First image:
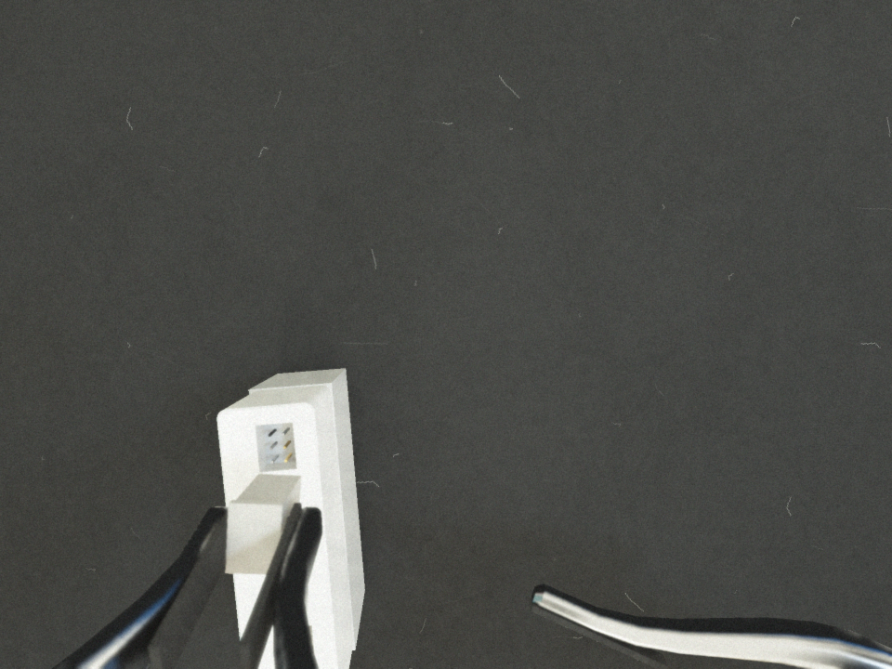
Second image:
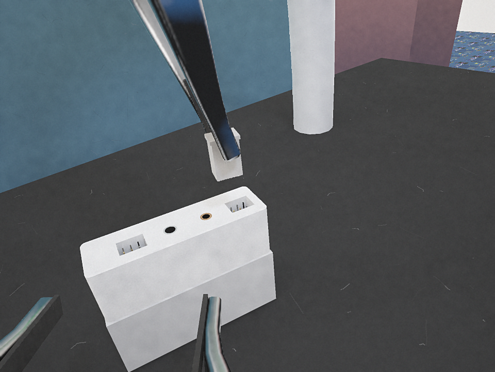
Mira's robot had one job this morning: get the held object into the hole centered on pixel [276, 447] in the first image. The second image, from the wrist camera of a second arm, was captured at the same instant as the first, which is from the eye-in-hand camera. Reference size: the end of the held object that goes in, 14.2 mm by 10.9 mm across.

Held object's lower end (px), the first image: [279, 500]
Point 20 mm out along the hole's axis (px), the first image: [257, 467]
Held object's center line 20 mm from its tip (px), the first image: [257, 533]
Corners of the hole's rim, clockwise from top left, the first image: [254, 425], [292, 422], [297, 469], [259, 472]
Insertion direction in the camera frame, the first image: [-0.06, -0.06, 1.00]
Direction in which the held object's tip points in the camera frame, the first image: [-0.06, -0.06, 1.00]
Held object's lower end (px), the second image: [227, 173]
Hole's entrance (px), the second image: [239, 204]
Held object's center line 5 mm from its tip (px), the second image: [226, 165]
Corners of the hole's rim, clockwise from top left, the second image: [224, 203], [245, 195], [254, 204], [232, 212]
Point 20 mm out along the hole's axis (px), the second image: [235, 175]
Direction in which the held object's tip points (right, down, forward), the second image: [0.09, 0.84, 0.53]
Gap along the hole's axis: 26.7 mm
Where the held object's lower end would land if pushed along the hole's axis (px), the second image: [232, 213]
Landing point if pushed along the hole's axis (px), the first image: [300, 469]
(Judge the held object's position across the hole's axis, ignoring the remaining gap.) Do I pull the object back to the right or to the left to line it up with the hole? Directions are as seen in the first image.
left
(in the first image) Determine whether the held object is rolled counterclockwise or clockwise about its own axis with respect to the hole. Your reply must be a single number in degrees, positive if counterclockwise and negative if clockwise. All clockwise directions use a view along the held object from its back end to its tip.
-8
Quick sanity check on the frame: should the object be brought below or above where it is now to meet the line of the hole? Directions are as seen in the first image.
Above
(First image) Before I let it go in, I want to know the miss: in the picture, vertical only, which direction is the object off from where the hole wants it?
Down
